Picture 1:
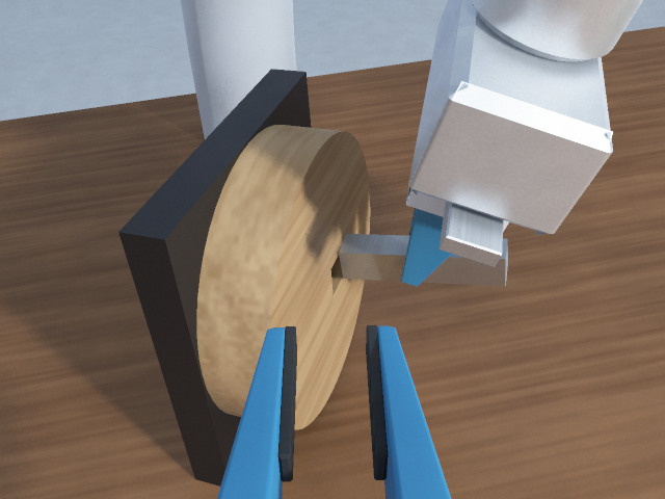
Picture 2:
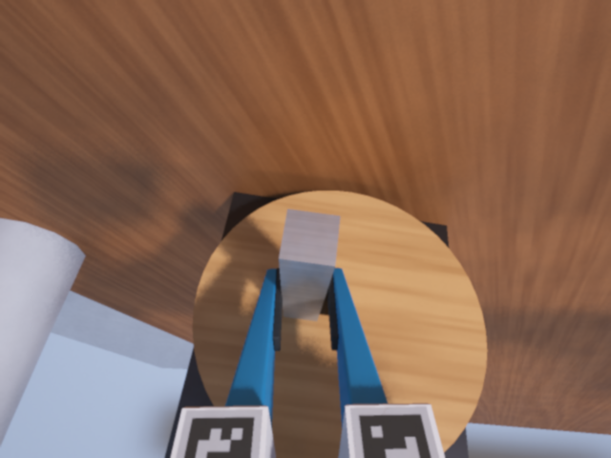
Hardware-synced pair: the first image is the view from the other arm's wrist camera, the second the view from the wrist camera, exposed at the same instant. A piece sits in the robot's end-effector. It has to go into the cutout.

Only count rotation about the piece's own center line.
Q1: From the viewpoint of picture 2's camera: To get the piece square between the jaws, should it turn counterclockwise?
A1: yes
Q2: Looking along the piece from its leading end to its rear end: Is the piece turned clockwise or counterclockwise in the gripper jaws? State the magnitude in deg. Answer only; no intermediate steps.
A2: 8.4° counterclockwise
